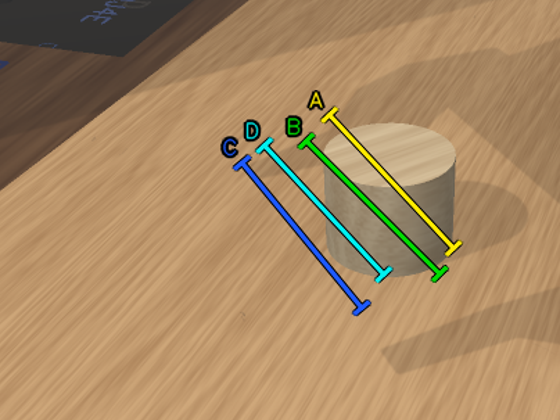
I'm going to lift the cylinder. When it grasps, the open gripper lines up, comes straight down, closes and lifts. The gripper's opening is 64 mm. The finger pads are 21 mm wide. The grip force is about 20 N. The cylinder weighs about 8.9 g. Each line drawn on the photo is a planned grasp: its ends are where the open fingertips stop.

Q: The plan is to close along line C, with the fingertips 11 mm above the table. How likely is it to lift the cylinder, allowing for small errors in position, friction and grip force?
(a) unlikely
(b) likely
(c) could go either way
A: a
